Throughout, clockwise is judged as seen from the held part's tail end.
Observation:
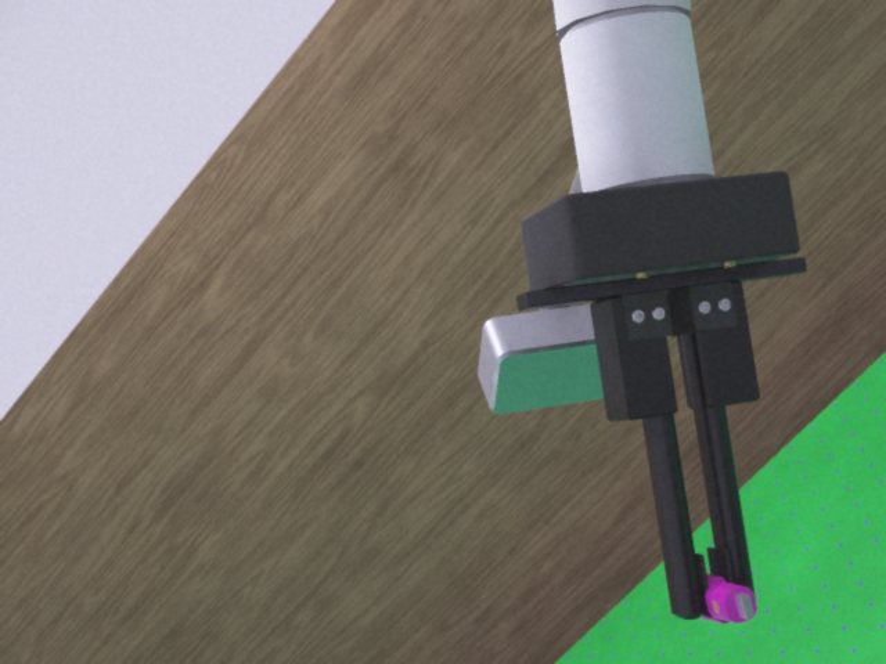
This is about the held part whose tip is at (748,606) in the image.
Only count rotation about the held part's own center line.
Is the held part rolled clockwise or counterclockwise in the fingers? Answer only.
clockwise

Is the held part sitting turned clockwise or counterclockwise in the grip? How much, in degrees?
6.5° clockwise
